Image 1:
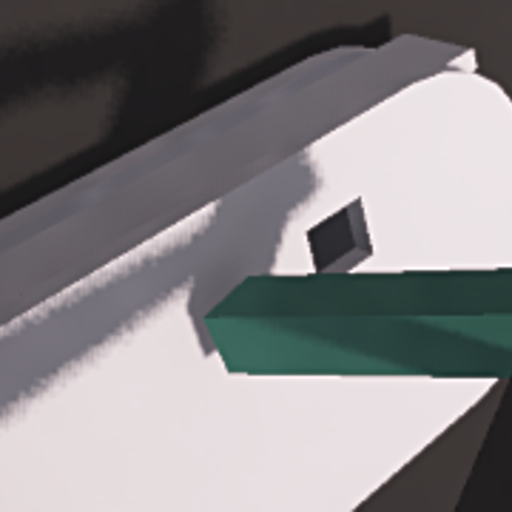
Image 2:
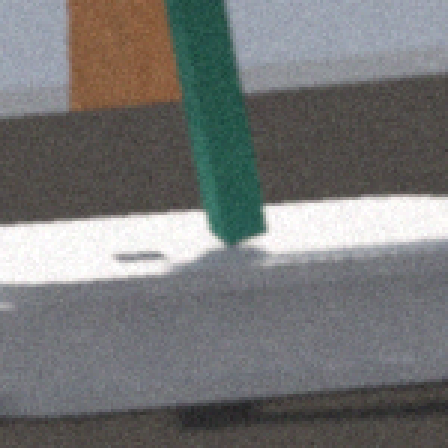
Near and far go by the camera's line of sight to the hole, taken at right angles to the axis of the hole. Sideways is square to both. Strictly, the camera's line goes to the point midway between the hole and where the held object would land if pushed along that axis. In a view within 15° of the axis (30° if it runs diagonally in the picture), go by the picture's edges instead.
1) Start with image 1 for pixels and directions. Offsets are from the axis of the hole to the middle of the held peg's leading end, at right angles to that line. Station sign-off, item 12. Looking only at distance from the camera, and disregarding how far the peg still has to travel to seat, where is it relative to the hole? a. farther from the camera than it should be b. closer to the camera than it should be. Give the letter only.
b
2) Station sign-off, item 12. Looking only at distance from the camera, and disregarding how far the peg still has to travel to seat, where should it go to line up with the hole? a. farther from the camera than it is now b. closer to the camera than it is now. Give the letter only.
a
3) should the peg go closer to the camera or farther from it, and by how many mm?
farther from the camera, 11.1 mm
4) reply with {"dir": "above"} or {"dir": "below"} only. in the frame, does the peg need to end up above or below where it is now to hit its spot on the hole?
{"dir": "above"}
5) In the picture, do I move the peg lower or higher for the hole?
Move it higher in the picture.
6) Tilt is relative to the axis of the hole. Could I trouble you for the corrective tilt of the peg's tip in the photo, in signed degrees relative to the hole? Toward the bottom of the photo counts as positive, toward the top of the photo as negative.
-16°
